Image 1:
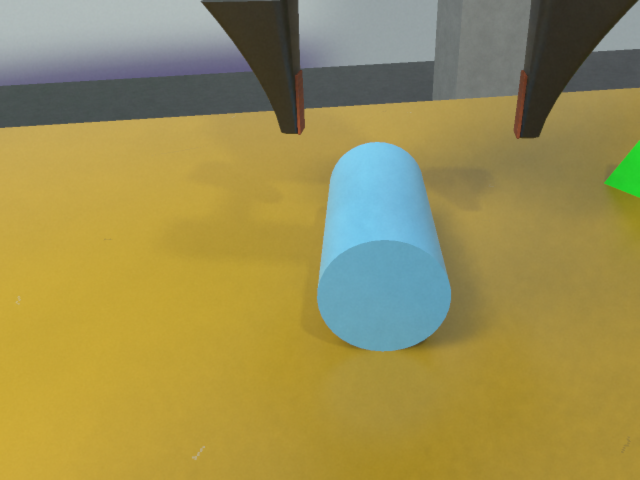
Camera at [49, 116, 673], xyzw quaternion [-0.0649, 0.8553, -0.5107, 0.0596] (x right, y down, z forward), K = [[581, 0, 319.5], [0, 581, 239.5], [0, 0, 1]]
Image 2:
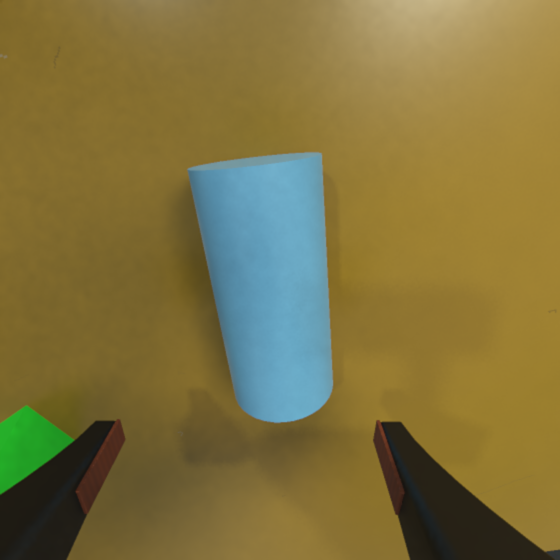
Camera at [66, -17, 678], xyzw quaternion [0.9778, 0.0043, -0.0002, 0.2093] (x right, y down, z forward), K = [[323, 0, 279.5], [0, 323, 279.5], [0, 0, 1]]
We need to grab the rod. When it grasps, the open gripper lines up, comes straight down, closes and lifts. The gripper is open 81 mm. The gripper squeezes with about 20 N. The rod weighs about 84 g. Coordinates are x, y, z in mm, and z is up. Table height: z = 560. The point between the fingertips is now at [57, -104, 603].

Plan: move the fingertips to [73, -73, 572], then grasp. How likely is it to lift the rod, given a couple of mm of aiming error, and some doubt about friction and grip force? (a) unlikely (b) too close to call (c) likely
c

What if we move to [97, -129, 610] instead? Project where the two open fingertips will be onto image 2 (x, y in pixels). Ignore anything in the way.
[249, 504] and [492, 505]

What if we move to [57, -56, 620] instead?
[45, 334] and [424, 335]
